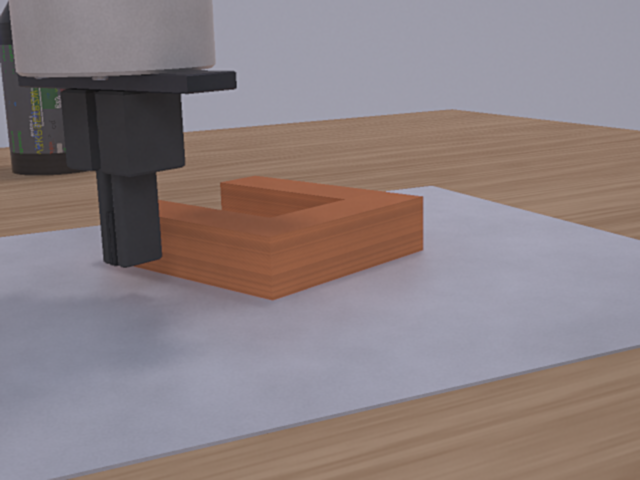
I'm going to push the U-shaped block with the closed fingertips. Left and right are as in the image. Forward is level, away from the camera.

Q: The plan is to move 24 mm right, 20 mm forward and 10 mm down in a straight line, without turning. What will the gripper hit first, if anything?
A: The U-shaped block
